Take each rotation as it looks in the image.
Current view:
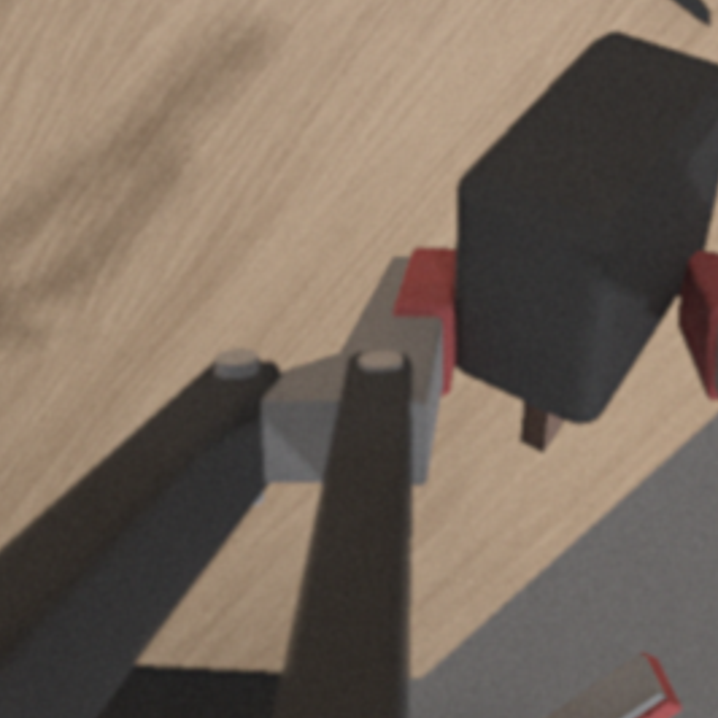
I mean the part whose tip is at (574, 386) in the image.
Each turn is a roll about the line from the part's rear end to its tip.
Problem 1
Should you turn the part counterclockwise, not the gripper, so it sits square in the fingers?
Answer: Yes
